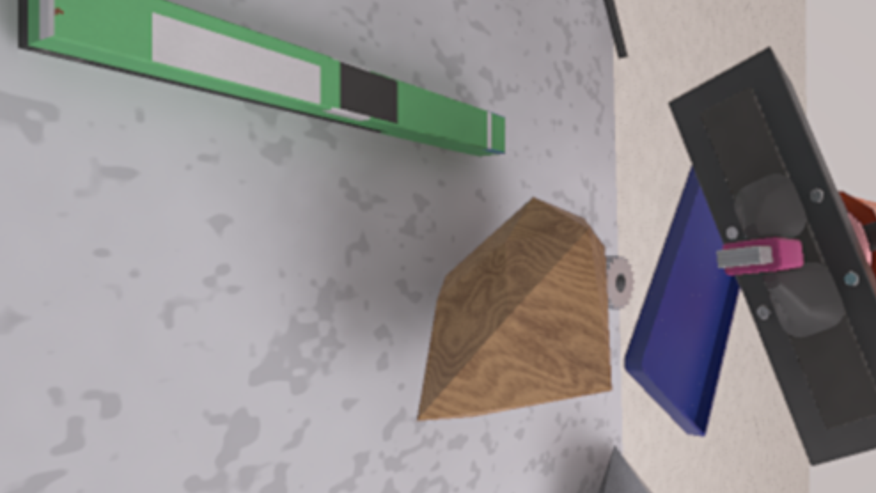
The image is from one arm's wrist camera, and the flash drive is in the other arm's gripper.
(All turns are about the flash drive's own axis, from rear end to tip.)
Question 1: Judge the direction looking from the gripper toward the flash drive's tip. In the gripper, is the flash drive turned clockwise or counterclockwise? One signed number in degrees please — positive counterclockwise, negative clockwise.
16
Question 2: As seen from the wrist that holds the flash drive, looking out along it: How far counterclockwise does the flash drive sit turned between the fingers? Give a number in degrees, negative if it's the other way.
16
